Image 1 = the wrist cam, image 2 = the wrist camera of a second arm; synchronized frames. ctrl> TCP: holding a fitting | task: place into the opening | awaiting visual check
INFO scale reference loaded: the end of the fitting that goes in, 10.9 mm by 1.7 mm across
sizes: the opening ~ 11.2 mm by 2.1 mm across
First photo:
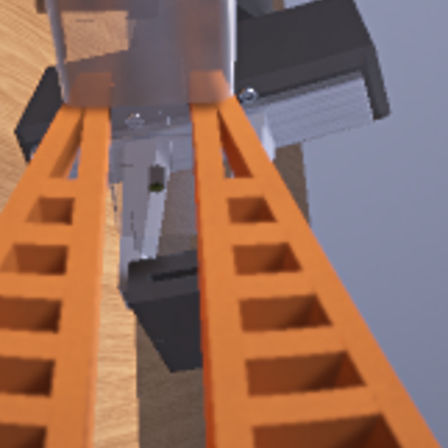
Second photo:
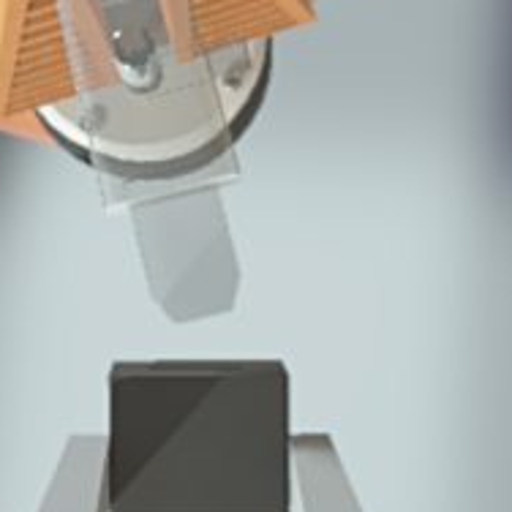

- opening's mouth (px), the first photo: (176, 273)
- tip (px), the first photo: (164, 254)
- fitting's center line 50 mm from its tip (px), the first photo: (151, 110)
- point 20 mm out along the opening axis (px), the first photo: (147, 217)
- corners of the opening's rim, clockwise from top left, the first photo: (149, 274), (202, 265), (203, 272), (149, 282)
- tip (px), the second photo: (204, 317)
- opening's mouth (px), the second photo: (198, 367)
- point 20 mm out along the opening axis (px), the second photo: (196, 201)
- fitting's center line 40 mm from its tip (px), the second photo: (125, 6)
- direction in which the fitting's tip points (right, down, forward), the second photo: [0.24, 0.95, -0.18]
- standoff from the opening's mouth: 6 mm
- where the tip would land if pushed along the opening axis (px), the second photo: (205, 369)
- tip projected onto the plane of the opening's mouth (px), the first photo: (172, 270)
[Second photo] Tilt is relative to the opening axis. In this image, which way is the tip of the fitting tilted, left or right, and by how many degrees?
Right, 14 degrees
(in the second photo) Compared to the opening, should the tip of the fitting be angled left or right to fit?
Left.
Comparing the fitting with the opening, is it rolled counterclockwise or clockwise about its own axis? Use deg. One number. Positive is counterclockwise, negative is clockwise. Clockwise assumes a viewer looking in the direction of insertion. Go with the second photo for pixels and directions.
-1
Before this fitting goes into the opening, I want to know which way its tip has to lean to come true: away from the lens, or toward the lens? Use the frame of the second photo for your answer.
Away from the lens
